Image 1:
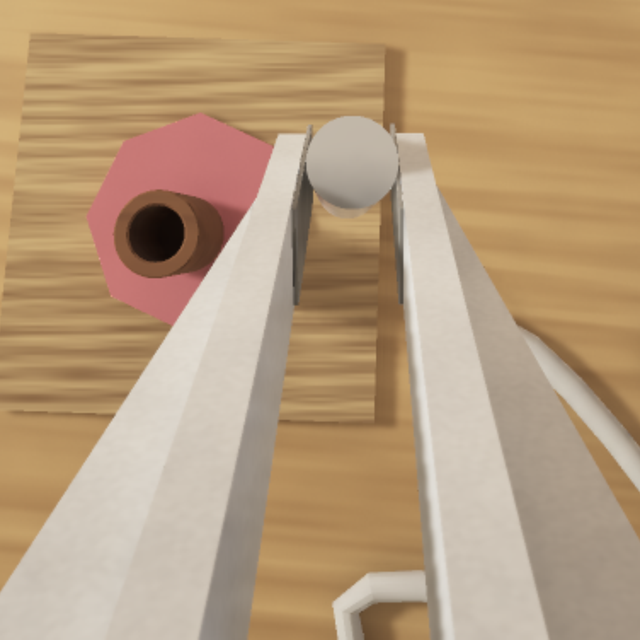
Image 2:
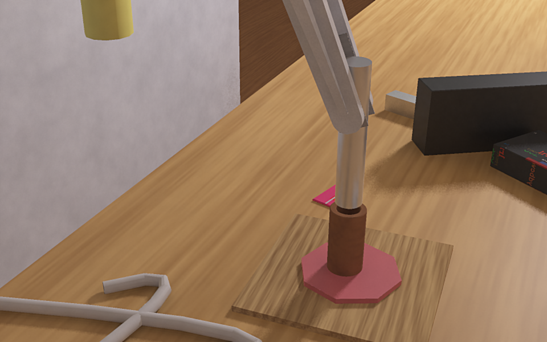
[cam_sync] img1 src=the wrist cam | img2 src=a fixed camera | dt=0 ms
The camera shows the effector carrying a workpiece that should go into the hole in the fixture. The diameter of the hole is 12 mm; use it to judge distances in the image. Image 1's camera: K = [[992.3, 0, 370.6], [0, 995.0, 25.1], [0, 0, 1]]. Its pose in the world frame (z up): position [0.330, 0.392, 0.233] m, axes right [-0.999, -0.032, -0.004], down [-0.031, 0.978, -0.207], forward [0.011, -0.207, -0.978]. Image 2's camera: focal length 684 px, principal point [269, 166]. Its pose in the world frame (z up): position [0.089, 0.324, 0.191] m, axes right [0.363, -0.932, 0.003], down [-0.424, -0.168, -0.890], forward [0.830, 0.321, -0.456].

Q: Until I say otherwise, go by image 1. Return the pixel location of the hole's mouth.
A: [156, 233]
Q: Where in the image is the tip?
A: [347, 186]
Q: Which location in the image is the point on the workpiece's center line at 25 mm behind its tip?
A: [349, 179]
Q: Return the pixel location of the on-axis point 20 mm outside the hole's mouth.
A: [134, 233]
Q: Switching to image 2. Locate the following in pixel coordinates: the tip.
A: [348, 201]
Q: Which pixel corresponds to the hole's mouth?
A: [348, 208]
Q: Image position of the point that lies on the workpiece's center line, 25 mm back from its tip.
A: [351, 149]
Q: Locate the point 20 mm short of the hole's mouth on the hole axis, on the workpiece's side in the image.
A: [350, 172]
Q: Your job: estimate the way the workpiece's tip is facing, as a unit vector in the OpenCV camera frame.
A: [0.01, 0.87, 0.49]
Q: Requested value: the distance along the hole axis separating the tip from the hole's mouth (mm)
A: 28
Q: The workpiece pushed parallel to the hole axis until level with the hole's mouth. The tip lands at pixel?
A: [345, 256]
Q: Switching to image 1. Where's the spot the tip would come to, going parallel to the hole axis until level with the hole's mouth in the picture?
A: [351, 193]
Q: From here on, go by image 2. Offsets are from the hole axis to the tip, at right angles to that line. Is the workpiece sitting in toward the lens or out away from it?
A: in
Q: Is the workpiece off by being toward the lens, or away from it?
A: Toward the lens, 42 mm.
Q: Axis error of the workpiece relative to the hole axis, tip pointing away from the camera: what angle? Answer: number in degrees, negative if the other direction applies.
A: 2
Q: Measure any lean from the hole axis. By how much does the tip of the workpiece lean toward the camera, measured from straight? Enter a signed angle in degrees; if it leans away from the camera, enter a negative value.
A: -2°
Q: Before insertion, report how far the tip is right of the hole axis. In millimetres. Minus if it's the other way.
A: 0
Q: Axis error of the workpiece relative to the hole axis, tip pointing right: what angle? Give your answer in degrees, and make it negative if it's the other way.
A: 0
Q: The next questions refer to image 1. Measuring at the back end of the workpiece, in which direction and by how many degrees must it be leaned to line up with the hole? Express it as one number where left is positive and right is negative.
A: +2°
